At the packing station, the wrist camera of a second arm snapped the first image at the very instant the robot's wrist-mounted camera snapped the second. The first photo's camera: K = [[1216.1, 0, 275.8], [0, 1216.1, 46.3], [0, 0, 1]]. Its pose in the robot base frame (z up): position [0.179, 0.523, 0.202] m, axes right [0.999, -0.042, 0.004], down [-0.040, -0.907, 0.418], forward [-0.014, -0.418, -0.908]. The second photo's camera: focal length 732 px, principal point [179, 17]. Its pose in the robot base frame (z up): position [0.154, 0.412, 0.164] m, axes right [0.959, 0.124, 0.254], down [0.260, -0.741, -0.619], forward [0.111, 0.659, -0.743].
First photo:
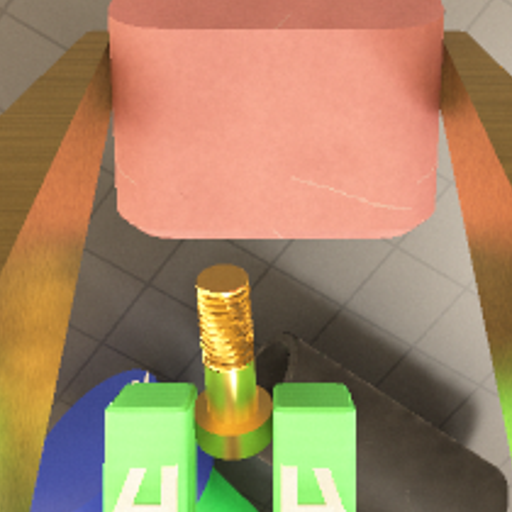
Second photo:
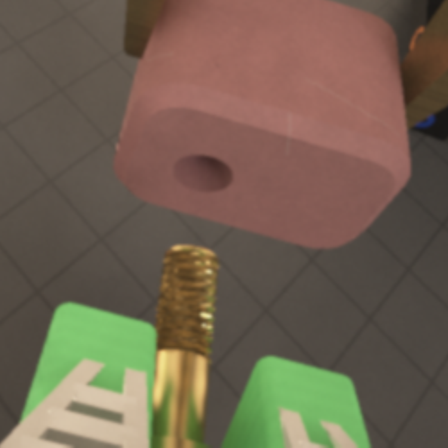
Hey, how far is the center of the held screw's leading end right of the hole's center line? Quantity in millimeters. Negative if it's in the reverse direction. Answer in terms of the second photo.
0

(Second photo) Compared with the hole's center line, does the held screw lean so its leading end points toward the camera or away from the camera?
toward

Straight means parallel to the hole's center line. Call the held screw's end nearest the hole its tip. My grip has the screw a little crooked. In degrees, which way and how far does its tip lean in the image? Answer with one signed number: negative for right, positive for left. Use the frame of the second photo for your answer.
2°

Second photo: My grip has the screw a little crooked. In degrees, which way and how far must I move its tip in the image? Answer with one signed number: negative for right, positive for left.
-2°
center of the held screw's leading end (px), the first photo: [222, 278]
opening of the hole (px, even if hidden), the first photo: [219, 191]
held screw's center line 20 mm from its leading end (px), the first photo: [233, 421]
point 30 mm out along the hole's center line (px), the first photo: [223, 428]
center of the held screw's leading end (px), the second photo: [191, 257]
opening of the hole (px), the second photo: [202, 174]
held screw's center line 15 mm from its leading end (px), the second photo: [174, 413]
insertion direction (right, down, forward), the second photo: [0.14, -0.66, 0.73]
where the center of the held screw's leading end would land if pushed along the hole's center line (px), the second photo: [203, 174]
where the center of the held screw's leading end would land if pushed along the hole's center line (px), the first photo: [220, 191]
